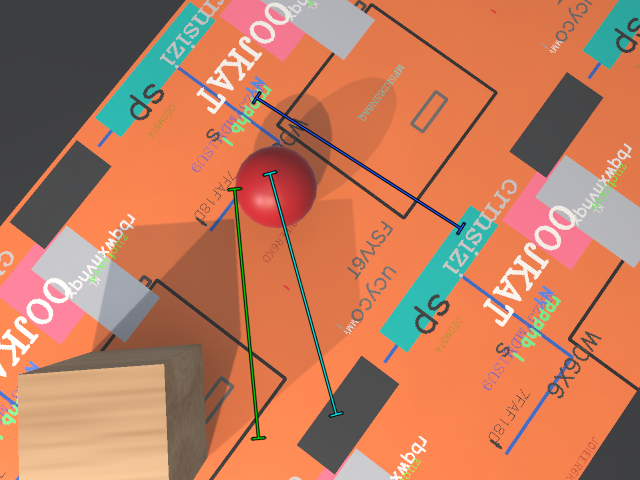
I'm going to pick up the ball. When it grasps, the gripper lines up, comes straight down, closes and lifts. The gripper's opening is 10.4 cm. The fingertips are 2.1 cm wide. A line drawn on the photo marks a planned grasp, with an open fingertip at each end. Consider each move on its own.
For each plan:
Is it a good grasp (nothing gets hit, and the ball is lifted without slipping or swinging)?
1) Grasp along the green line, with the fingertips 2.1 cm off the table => No.
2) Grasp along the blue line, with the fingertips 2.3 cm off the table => No.
